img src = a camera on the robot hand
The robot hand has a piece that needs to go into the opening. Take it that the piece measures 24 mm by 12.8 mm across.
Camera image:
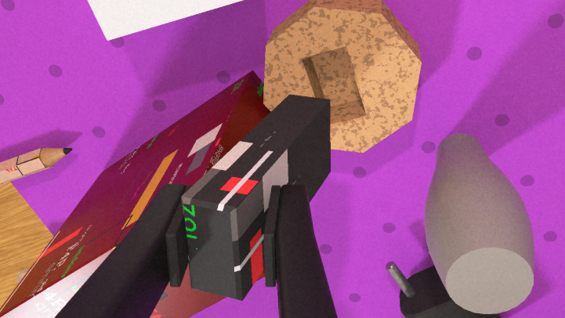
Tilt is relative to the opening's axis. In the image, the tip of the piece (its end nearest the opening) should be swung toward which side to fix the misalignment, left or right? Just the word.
left
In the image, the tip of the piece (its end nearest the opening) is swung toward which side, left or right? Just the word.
right
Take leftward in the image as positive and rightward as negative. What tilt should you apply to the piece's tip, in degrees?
15°
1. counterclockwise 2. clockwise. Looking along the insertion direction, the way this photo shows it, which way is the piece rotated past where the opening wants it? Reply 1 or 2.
2
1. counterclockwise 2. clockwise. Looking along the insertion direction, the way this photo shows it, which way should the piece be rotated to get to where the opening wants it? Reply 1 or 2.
1
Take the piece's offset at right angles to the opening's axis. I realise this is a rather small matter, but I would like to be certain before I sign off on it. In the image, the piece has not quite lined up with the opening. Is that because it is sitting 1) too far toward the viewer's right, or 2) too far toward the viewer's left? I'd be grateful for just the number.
2
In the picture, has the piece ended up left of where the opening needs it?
Yes
